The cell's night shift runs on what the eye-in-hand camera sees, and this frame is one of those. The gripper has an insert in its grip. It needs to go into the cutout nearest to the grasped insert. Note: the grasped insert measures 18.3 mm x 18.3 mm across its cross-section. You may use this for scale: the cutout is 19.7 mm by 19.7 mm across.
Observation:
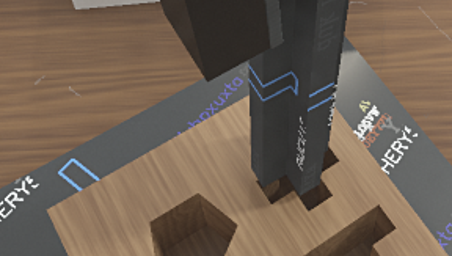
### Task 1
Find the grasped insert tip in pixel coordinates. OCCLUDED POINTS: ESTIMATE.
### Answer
(290, 159)
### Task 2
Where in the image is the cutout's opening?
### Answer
(298, 171)
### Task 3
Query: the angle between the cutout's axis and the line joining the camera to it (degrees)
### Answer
24°
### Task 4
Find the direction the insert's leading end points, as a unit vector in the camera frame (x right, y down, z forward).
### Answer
[-0.08, 0.63, 0.77]
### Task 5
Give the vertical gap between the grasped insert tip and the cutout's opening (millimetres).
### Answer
2 mm
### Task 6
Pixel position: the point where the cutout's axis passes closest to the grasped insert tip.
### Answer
(298, 167)
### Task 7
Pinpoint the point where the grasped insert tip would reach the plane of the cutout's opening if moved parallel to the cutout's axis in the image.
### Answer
(290, 162)
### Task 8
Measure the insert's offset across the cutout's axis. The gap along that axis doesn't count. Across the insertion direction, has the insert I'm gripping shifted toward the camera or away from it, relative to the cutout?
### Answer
It has shifted away from the camera.
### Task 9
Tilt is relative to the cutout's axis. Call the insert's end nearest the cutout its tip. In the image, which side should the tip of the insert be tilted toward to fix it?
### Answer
Right
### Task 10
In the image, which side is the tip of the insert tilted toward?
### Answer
Left
